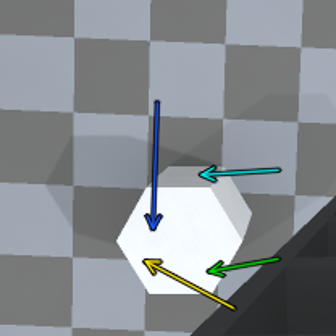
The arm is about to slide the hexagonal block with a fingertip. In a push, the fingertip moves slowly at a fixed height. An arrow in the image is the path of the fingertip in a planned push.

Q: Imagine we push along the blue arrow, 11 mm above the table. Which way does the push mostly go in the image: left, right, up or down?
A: down

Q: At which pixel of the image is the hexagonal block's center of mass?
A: (188, 226)

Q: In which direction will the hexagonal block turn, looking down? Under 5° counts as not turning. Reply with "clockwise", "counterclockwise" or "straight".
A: counterclockwise
